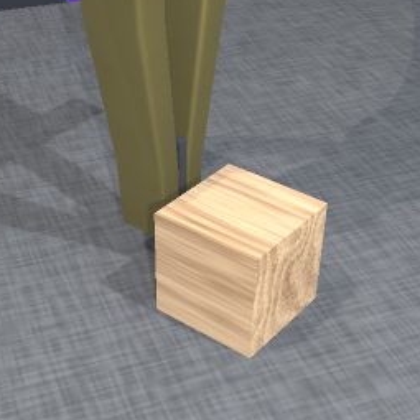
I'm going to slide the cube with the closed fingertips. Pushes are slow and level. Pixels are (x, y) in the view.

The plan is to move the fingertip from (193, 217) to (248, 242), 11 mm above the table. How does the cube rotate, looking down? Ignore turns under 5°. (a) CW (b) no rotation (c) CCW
a
